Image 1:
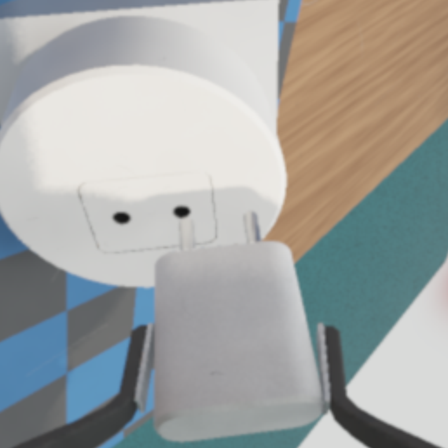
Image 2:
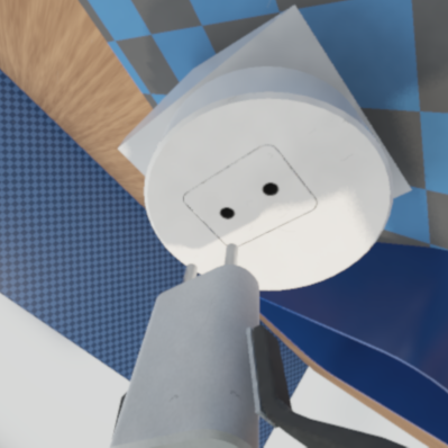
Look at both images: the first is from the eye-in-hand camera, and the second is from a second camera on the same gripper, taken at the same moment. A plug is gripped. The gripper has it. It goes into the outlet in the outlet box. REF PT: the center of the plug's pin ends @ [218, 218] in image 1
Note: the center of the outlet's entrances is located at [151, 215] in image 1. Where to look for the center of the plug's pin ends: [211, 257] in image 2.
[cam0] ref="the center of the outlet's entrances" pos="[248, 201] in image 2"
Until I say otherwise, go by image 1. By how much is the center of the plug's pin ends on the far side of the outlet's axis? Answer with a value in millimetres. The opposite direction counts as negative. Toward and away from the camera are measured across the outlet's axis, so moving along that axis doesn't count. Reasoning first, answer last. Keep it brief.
Image 1: tip at [218, 218], outlet at [151, 215]
Image 2: tip at [211, 257], outlet at [248, 201]
Let g be the gap along the axis, d the offset away from image 1's camera, and s the offset to the right in image 1
s ≈ 20.2 mm
In image 1 it looks 0.7 mm out along the axis: 0.69 g + 0.72 d - 0.06 s = 0.7
In image 2 it looks 20.7 mm out along the axis: 0.59 g - 0.68 d + 0.42 s = 20.7
Solving: g = 11.3 mm, d = -8.2 mm
So: -8.2
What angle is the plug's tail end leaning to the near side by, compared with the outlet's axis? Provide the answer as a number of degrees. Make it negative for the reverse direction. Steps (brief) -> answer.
If it were straight, the plug would be seen about 45° from end-on
It's seen about 47° from end-on
Its tail end leans 47 - 45 = 2° to the far side, so its tip points to the near side
So: -2
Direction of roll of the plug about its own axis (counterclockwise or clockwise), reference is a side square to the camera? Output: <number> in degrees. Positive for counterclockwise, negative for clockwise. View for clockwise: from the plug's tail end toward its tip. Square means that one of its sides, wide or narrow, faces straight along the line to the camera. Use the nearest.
-1
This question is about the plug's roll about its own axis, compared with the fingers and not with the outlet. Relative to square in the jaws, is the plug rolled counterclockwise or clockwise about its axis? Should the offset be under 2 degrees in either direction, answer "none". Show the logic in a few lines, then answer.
Across its tip, its midline runs from [179, 222] to [256, 214]
Square in the fingers, that would run from [179, 222] to [256, 214]
So it's rolled about 0°
So: none
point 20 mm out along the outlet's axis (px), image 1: [151, 262]
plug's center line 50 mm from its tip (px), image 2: [186, 403]
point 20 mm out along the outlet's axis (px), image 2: [247, 239]
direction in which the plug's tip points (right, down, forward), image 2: [0.17, -0.51, 0.84]
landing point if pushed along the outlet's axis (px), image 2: [214, 236]
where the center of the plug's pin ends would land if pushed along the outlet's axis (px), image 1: [215, 193]
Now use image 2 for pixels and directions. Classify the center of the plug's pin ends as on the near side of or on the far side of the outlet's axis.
far side
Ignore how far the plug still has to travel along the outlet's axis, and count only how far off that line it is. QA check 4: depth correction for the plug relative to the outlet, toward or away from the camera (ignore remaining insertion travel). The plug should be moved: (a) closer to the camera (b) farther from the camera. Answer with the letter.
a
